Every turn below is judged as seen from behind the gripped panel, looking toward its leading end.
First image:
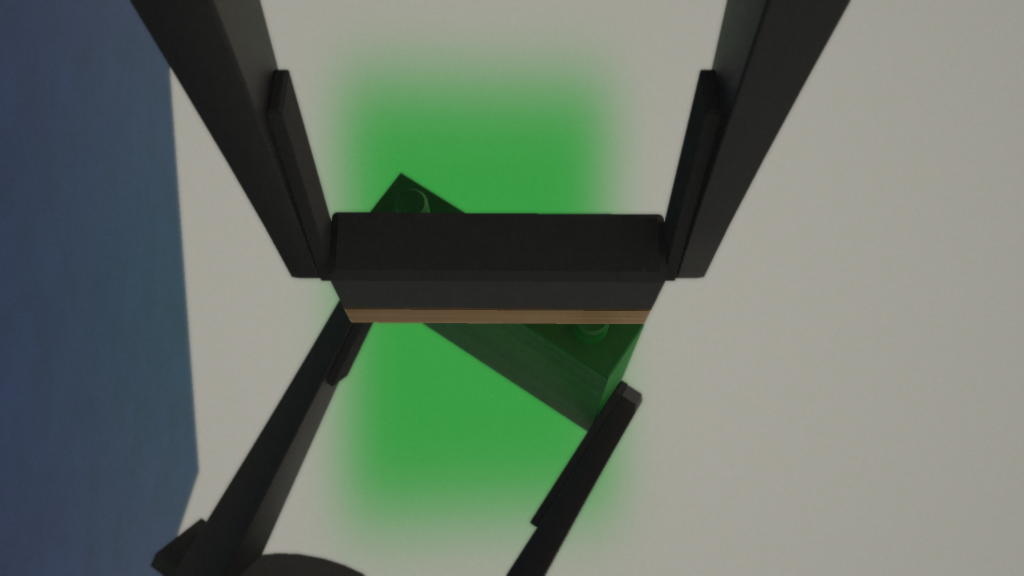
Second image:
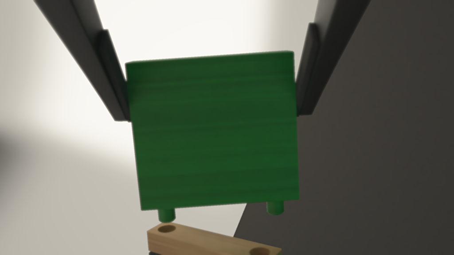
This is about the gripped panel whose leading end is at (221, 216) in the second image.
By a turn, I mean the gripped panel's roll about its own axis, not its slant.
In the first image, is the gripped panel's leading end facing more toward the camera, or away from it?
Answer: toward

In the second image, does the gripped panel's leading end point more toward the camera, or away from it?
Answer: away

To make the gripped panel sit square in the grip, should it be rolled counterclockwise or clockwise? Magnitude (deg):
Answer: 0°
